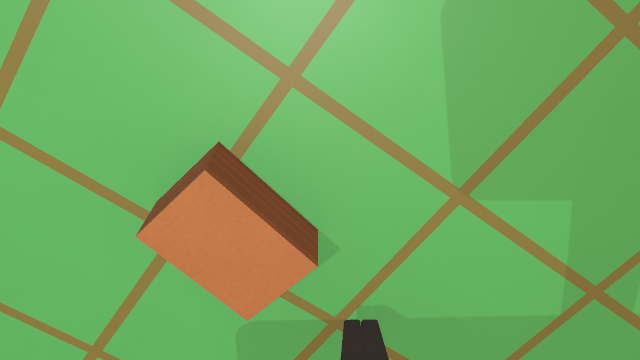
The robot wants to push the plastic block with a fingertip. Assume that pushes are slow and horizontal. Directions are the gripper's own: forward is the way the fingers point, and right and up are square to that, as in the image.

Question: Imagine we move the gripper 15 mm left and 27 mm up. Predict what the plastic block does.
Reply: It slides, and turns counterclockwise by about 20° (seen from above).
